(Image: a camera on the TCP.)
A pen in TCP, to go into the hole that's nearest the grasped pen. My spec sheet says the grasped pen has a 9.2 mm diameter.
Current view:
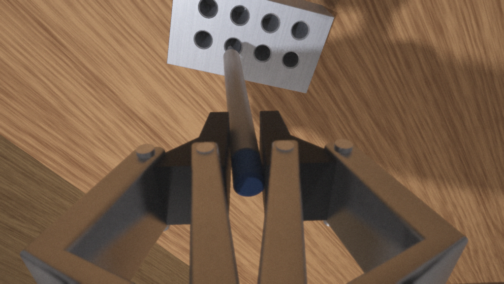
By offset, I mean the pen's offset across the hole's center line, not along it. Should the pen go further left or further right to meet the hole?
right
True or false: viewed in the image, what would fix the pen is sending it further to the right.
True
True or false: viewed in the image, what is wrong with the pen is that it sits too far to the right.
False
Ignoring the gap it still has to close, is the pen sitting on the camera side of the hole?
Yes
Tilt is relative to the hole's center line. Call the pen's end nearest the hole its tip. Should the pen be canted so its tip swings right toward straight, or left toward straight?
Right
